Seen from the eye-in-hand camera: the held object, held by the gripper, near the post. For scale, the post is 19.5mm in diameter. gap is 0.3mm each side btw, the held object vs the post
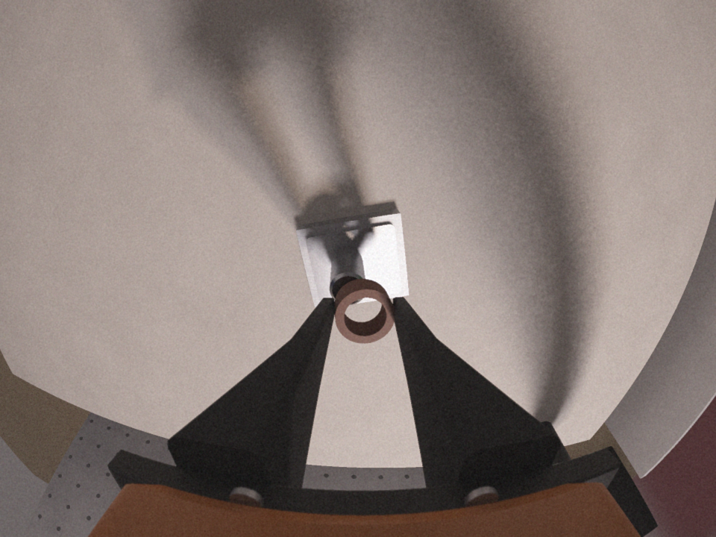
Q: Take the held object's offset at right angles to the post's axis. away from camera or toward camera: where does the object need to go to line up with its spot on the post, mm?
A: toward camera, 7.1 mm
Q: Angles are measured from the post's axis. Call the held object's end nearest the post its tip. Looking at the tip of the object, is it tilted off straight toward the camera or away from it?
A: Away
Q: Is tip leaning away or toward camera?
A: away
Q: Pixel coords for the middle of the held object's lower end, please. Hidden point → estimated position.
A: (362, 304)
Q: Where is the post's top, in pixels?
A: (348, 290)
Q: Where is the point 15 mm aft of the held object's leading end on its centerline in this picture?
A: (365, 317)
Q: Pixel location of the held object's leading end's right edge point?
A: (389, 301)
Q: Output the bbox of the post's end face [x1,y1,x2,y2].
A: [332, 276, 364, 304]
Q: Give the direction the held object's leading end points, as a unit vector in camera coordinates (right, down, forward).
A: [-0.09, -0.30, 0.95]
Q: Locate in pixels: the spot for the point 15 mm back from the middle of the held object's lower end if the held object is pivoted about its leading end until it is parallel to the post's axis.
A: (364, 321)
